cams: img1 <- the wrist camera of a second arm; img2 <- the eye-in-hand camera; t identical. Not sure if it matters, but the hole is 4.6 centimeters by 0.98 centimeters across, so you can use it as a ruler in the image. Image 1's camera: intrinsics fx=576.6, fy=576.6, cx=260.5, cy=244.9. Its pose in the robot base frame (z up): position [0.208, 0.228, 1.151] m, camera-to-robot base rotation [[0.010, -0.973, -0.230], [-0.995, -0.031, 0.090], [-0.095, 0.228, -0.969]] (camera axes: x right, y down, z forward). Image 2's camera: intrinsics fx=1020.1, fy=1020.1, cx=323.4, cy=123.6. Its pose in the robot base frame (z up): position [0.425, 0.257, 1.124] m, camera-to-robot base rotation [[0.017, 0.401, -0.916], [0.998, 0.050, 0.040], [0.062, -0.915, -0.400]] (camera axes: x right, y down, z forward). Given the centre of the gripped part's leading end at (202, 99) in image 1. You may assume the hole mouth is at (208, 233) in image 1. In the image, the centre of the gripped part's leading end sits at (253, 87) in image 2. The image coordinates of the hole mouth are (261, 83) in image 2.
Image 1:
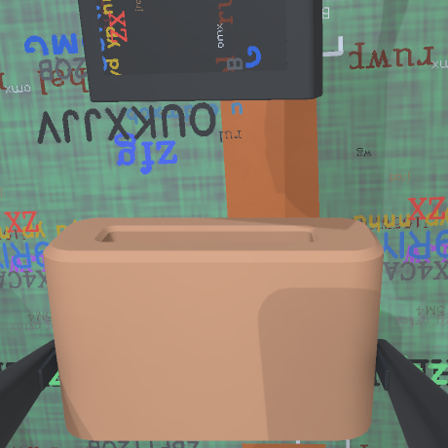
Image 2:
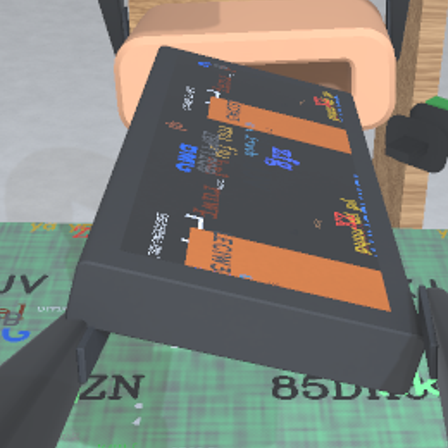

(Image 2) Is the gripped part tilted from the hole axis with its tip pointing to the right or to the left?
left
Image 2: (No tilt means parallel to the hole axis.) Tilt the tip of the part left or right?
Right
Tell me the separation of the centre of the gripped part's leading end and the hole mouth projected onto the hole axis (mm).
29.4 mm
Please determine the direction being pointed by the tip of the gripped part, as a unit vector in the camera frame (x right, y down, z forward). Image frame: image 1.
[0.04, 0.95, 0.31]
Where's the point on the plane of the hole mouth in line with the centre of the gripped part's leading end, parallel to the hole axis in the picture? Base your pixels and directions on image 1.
(207, 244)
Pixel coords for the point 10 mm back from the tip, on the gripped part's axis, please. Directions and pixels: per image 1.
(199, 43)
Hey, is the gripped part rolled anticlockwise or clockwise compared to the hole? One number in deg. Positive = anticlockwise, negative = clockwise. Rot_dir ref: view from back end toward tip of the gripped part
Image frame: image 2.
-18
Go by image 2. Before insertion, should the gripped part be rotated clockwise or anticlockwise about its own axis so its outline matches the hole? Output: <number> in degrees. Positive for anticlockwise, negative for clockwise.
18
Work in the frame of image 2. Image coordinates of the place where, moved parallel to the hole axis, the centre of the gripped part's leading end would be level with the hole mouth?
(258, 56)
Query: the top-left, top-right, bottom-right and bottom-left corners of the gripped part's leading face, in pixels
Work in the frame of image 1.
(87, 102), (112, 98), (324, 95), (313, 99)
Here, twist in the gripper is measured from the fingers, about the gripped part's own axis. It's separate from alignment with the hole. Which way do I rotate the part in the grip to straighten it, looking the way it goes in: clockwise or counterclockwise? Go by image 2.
counterclockwise
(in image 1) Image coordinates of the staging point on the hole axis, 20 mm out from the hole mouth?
(205, 142)
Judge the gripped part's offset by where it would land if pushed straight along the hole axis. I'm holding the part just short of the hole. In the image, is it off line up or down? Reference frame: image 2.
up
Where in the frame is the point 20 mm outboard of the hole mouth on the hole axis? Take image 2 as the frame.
(258, 106)
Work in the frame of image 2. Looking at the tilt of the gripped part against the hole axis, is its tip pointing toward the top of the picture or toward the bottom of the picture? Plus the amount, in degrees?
up, 1°
